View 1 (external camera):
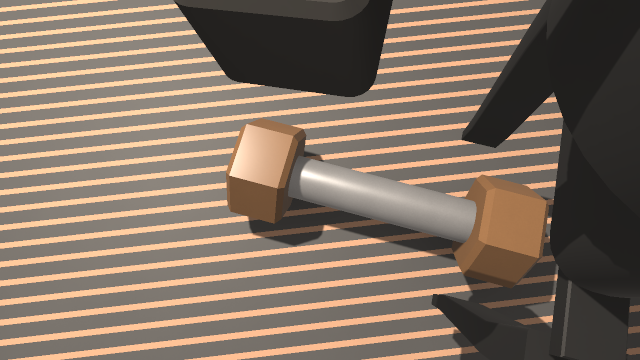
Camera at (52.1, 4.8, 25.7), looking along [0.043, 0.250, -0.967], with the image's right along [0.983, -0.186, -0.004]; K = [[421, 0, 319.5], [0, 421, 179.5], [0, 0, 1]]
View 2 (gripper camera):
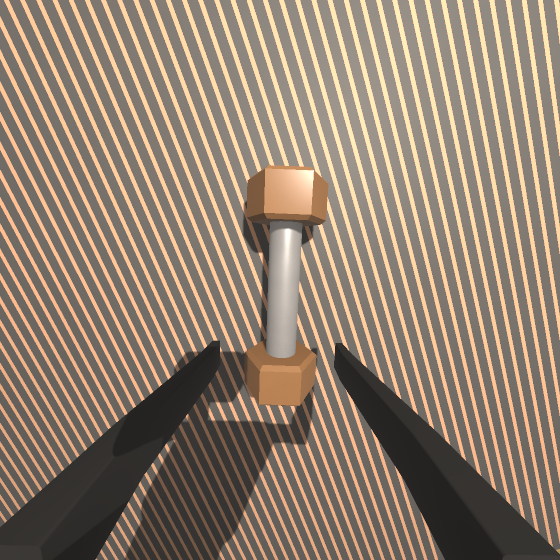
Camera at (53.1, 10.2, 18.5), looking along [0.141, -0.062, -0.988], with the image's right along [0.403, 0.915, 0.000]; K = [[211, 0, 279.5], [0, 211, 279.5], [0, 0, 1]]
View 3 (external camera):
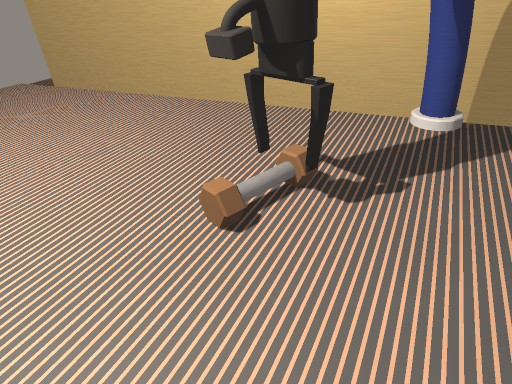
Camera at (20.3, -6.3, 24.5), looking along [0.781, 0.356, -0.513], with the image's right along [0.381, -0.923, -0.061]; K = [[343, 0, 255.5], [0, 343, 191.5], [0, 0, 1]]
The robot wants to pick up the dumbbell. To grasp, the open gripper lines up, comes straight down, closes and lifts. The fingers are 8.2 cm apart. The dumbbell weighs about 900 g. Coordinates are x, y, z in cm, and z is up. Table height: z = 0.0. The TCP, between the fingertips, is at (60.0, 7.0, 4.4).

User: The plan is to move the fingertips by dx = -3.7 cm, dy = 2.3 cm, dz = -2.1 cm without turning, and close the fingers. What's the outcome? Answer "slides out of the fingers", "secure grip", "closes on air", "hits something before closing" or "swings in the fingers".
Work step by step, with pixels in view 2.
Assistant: Open fingertips: (233, 287) and (338, 290)
Their height above the table: 2.3 cm
Way in: clear.
The fingers overlap it by 1.4 cm from their tips.
Width at the pads: 2.3 cm
Once gripped, the pads press on it head-on.
Weight: about 900 g
Center of mass: (283, 289), 0.1 cm horizontally from the middle of where it's gripped
The pads can hold that.
Answer: secure grip

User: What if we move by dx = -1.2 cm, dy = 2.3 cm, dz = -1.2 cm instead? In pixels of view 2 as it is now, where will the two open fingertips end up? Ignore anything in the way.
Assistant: (245, 319) and (353, 322)

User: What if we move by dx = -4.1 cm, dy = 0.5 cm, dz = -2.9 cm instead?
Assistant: (213, 289) and (313, 292)

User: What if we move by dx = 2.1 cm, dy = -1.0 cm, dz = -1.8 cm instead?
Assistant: (227, 368) and (327, 370)

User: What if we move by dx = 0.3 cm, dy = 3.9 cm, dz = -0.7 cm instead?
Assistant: (271, 331) and (382, 334)

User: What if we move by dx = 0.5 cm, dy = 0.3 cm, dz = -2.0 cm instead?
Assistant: (233, 344) and (334, 346)

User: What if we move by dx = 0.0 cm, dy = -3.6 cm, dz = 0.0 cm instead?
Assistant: (175, 371) and (288, 373)
